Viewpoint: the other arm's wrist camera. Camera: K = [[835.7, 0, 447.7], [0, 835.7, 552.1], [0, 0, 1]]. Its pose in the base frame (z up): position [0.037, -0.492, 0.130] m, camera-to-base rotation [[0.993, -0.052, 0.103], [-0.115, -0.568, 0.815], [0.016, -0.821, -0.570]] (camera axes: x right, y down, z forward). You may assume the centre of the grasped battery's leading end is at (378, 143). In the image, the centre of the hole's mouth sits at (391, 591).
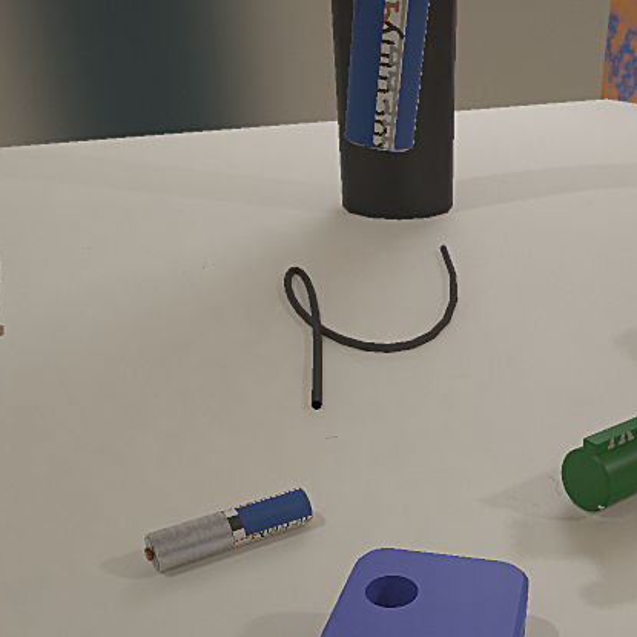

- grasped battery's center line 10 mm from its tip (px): (385, 69)
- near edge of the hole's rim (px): (392, 607)
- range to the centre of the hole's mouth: 18.0 cm
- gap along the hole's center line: 87.5 mm
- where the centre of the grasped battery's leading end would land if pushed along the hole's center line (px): (391, 594)
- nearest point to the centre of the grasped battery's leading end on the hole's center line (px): (378, 142)
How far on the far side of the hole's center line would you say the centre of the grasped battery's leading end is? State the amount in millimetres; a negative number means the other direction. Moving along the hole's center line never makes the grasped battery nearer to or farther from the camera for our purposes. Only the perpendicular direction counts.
-1.2
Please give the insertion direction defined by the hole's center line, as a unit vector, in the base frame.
[0.00, 0.00, -1.00]
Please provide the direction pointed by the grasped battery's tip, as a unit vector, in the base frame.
[-0.13, 0.01, -0.99]
